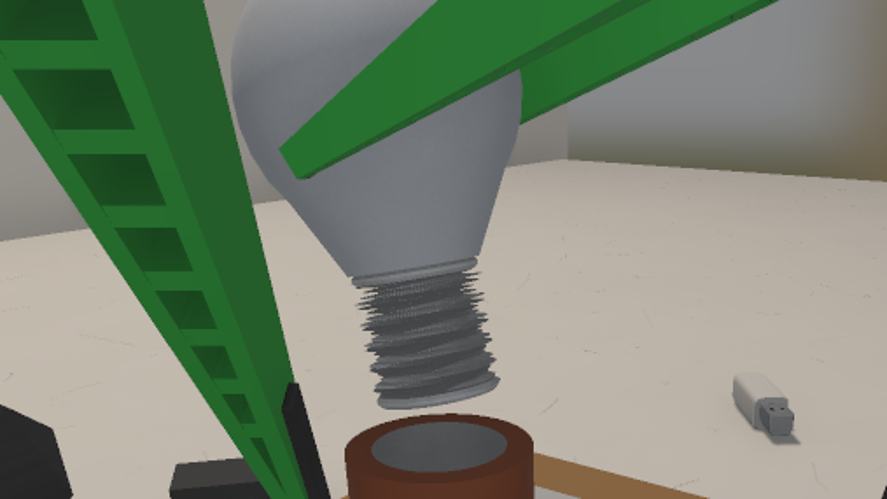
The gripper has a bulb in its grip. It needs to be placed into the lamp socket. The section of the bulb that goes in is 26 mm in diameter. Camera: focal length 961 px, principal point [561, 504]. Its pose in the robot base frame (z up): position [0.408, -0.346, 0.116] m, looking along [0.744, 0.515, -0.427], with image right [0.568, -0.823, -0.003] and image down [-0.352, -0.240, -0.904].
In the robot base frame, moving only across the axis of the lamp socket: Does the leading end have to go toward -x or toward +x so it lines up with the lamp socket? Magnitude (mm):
3.3 mm -x
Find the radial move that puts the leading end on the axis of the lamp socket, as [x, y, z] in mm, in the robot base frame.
[-3.3, -2.3, 0.0]
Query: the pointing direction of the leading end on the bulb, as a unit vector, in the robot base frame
[-0.03, -0.21, -0.98]
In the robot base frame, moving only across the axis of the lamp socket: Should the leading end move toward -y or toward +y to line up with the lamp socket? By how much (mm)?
2.3 mm -y
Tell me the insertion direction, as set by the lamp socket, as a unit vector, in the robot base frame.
[0.00, 0.00, -1.00]
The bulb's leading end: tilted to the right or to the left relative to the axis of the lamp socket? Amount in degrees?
8° right
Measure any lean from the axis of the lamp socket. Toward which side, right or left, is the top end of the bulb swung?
left
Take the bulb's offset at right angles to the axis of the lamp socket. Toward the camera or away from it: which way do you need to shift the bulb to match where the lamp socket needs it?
Toward
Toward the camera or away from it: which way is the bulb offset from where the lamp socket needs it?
Away
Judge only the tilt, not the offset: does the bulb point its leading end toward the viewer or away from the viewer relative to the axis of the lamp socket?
Toward
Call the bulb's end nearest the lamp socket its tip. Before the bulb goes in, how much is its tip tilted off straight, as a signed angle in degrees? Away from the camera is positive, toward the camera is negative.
-10°
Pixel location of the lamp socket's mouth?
[439, 445]
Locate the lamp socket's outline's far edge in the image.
[438, 422]
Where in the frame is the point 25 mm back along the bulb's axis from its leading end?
[414, 271]
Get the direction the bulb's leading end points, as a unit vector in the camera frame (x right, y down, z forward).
[0.15, 0.95, 0.28]
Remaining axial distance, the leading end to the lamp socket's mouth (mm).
9.2 mm
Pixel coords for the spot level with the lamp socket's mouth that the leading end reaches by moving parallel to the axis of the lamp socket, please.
[441, 438]
